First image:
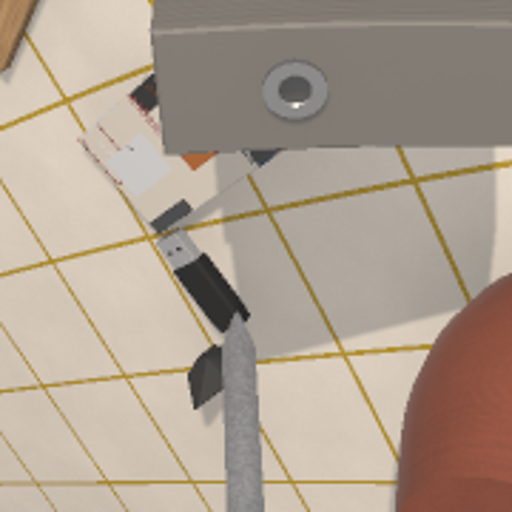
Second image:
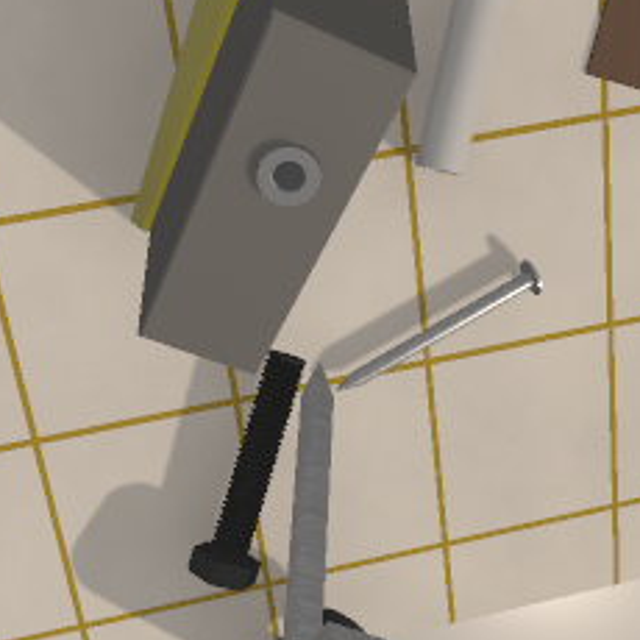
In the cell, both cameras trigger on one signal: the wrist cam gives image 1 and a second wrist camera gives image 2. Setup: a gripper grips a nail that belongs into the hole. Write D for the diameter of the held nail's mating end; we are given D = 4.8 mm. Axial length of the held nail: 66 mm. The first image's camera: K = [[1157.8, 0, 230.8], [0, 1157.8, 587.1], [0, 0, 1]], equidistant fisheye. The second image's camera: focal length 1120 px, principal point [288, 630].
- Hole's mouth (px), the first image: [295, 90]
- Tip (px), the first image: [236, 313]
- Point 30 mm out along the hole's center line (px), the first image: [302, 175]
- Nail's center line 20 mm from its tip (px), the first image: [241, 414]
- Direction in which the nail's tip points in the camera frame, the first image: [-0.03, -0.83, 0.55]
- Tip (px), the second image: [319, 365]
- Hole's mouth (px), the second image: [289, 177]
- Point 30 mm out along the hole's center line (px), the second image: [289, 274]
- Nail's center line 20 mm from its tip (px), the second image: [313, 461]
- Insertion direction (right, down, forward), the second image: [0.00, -0.81, 0.59]
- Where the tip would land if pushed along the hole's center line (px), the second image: [313, 125]
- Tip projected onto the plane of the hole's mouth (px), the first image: [235, 93]

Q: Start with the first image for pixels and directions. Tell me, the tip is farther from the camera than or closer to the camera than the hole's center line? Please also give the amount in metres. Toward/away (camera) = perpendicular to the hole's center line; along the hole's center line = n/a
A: 0.000 m

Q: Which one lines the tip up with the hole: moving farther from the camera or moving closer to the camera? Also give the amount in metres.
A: 0.000 m

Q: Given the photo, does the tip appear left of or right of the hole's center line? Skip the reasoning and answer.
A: Left

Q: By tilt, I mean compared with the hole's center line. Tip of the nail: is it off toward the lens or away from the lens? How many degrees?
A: Toward the lens, 3°

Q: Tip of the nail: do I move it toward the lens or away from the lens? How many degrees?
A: Away from the lens, 3°
